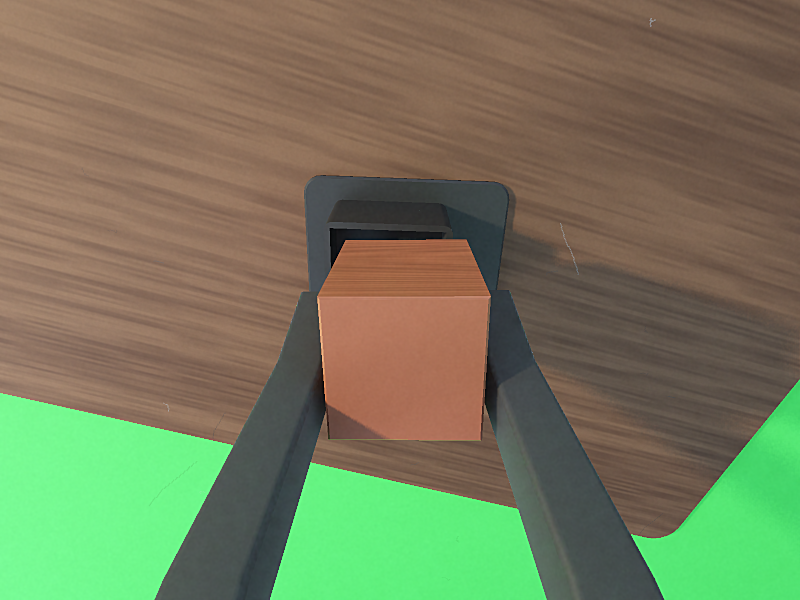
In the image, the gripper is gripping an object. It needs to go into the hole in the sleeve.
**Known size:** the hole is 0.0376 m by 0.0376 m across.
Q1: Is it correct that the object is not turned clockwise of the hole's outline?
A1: Yes
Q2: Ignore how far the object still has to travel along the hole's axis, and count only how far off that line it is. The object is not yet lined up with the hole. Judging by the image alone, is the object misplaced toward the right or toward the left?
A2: Toward the right
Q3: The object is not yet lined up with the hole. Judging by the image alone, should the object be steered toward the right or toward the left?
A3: Toward the left
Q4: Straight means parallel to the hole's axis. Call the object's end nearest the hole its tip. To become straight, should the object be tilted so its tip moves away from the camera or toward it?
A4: It should be tilted so its tip moves toward the camera.
